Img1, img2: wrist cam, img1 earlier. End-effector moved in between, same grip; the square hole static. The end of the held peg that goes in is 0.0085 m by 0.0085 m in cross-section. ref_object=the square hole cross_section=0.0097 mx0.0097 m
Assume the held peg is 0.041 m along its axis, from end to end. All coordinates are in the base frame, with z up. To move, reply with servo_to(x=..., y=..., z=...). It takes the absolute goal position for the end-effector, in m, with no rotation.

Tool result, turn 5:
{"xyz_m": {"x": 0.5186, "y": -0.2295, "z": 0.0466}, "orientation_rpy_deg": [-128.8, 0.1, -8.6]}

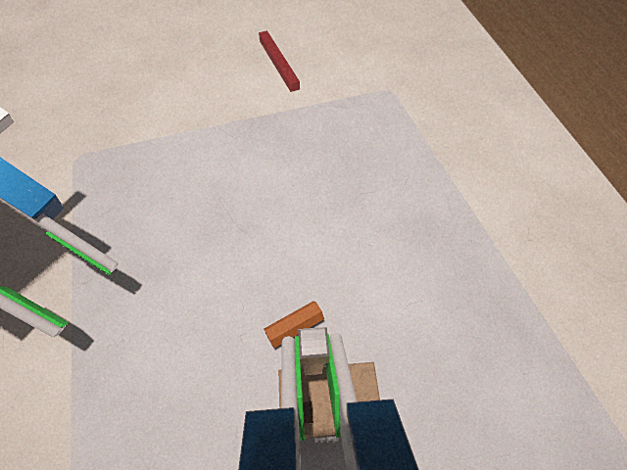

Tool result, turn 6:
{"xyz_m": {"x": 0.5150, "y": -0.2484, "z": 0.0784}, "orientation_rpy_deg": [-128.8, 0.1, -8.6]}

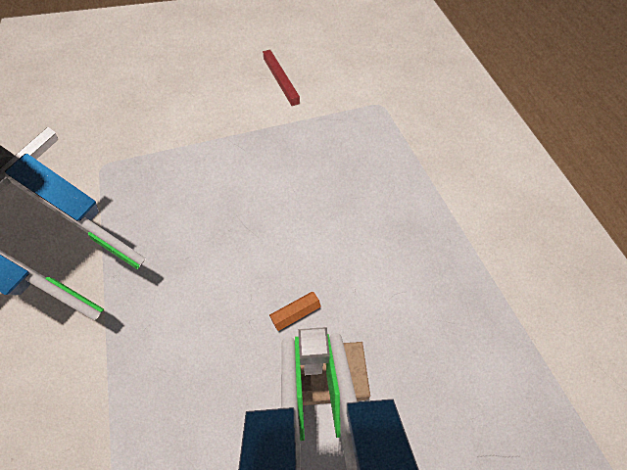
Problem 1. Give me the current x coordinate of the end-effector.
0.5150 m
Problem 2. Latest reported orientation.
[-128.8, 0.1, -8.6]
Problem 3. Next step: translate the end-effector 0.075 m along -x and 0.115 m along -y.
servo_to(x=0.4400, y=-0.3634, z=0.0784)
